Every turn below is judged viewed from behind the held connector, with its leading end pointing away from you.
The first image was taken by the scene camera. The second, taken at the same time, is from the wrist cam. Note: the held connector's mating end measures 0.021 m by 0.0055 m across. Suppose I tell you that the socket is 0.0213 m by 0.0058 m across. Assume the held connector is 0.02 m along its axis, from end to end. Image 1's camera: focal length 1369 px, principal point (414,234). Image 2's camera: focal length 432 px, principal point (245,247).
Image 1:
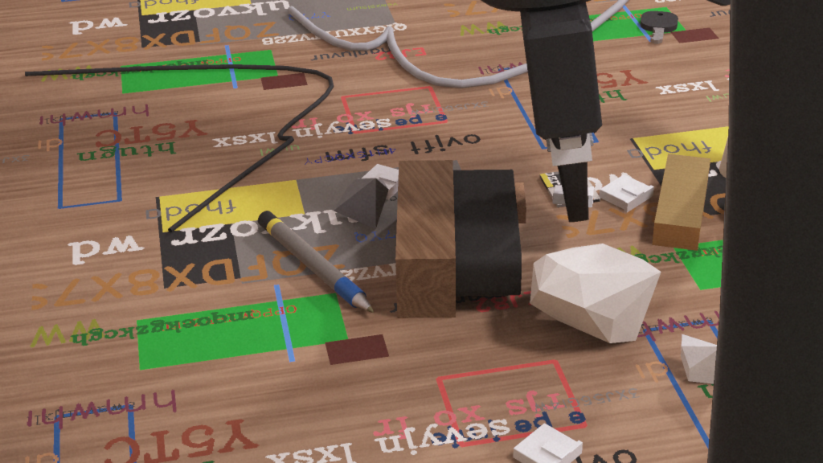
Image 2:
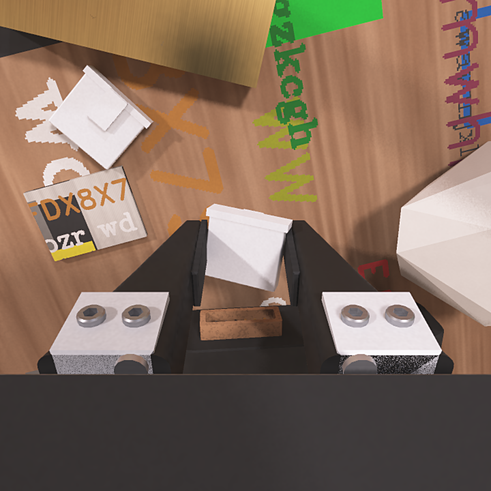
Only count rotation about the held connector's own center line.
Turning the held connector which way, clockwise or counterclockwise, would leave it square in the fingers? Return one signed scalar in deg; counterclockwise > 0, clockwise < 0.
16.3

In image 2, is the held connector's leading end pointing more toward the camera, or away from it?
away

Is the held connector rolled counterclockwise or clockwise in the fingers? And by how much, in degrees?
clockwise, 16.3°
